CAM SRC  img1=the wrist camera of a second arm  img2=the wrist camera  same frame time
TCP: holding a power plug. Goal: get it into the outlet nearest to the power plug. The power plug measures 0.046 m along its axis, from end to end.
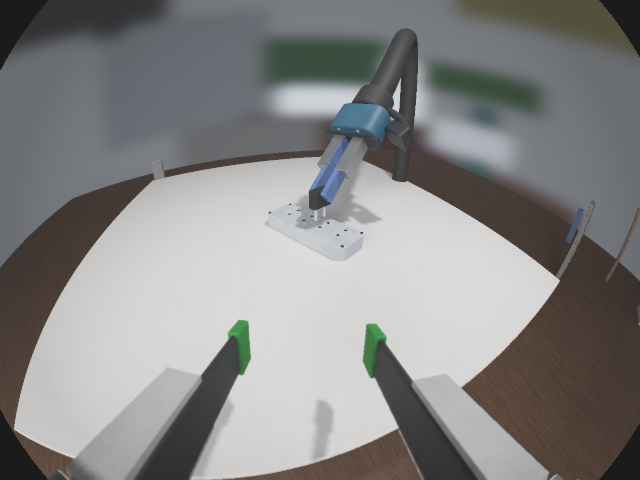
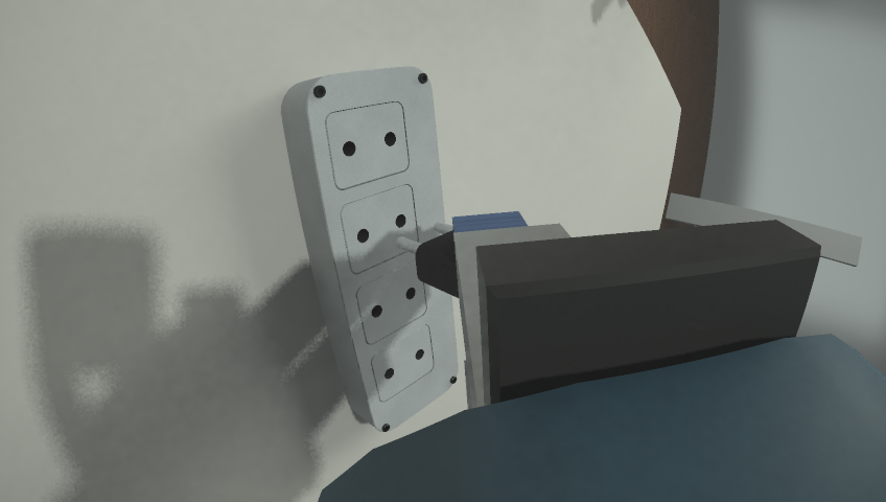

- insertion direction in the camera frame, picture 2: [-0.70, -0.23, 0.68]
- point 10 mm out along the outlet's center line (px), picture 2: [398, 232]
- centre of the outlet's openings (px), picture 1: [324, 225]
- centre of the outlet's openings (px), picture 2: [382, 228]
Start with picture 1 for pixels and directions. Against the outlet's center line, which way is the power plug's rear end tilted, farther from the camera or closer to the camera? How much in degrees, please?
2° farther
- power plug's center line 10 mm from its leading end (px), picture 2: [436, 240]
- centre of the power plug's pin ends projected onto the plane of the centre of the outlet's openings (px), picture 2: [396, 227]
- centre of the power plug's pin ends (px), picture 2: [418, 234]
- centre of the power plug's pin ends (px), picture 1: [320, 218]
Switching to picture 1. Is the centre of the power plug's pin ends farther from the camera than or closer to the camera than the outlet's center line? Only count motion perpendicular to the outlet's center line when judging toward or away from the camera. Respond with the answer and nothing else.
closer
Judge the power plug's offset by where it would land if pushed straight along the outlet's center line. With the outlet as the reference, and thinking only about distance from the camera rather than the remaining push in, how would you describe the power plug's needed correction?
Further from the camera
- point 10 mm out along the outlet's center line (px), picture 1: [324, 219]
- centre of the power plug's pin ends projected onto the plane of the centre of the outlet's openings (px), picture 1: [320, 226]
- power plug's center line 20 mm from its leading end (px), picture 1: [320, 205]
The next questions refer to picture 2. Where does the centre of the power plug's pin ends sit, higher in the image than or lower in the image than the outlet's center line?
higher
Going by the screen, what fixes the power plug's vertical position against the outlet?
Bring it lower
